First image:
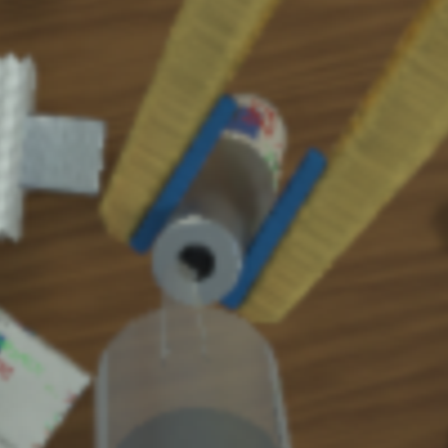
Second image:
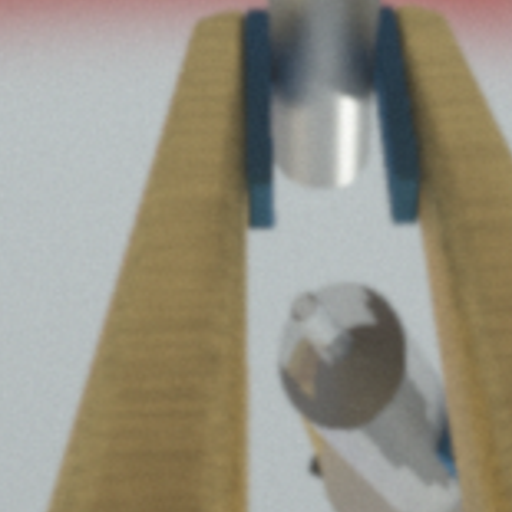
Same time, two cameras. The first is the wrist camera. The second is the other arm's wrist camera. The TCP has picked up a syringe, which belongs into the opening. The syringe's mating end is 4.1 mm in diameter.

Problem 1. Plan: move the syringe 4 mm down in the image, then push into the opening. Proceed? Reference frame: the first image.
No. Tilt the syringe's back end 7° left and 20° up in the image, pivoting on its tip. Then make that move, and slide it straight in.
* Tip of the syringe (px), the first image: (178, 276)
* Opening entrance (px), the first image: (195, 262)
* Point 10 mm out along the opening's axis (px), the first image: (188, 281)
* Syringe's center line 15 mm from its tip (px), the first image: (185, 361)
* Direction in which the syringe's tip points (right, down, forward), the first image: [-0.04, -0.45, 0.89]
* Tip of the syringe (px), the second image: (303, 306)
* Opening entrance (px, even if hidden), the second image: (320, 148)
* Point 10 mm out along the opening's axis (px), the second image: (319, 206)
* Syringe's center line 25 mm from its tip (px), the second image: (354, 369)
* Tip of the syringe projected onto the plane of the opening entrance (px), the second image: (304, 175)
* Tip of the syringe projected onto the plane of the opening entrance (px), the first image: (196, 231)
